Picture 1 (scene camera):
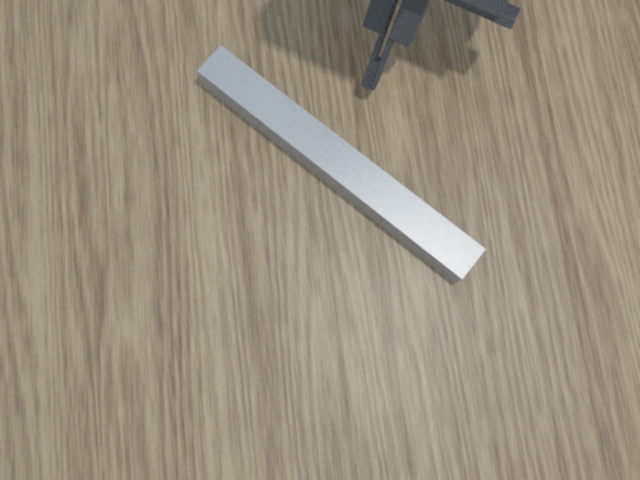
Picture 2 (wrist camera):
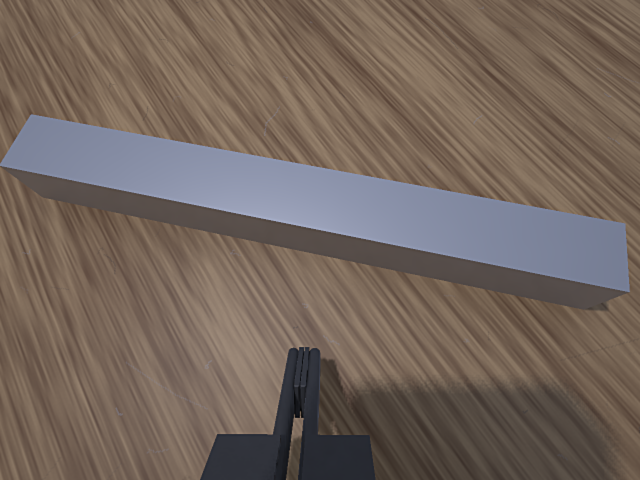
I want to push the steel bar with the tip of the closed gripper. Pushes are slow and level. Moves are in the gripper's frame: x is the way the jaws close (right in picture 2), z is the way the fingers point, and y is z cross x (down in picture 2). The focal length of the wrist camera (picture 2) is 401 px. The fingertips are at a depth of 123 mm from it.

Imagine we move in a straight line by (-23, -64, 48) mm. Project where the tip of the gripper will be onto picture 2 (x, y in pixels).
(249, 144)

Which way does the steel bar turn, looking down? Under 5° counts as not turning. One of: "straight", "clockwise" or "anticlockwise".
clockwise

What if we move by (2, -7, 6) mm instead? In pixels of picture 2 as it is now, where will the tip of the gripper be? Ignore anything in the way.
(310, 330)

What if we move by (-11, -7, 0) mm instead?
(267, 340)

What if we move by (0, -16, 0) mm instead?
(304, 313)
